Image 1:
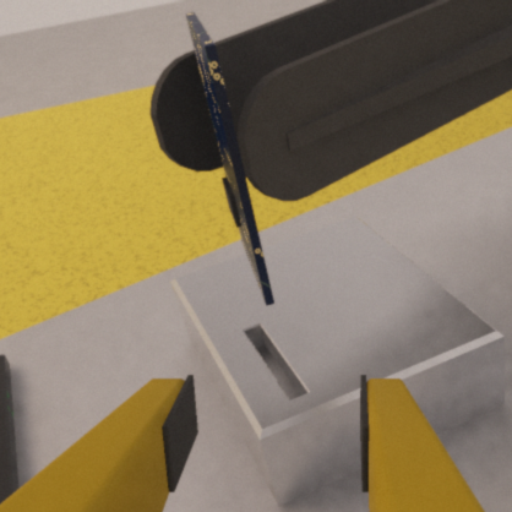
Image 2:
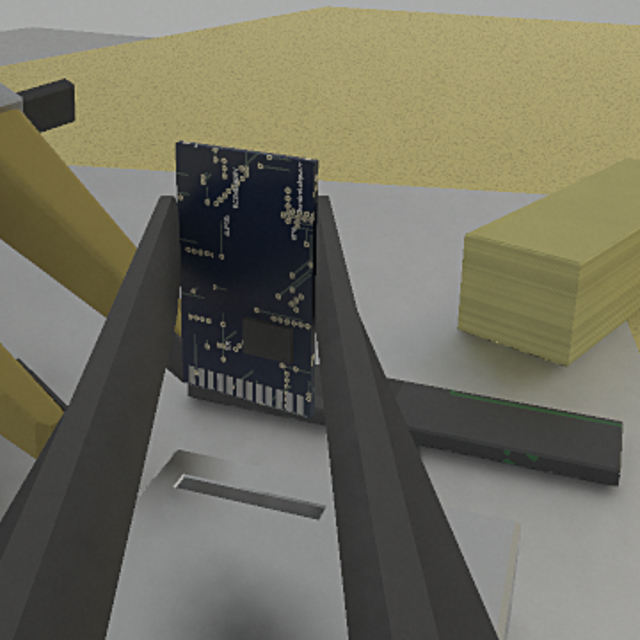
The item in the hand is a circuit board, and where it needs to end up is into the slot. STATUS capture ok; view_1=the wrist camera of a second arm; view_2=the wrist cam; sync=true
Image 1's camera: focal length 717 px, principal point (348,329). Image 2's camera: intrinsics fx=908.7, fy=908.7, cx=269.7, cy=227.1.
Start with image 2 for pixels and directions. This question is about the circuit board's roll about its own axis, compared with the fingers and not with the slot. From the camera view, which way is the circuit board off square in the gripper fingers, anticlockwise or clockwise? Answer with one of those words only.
clockwise

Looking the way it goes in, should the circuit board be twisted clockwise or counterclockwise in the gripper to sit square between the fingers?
It should be twisted counterclockwise in the gripper.

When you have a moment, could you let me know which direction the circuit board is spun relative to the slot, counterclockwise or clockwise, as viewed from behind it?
Clockwise

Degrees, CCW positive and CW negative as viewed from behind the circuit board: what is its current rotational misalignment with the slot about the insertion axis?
-9°

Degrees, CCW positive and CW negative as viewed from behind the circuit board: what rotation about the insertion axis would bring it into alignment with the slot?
9°

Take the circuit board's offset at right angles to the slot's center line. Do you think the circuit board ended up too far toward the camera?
Yes

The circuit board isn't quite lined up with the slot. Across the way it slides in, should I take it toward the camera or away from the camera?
away
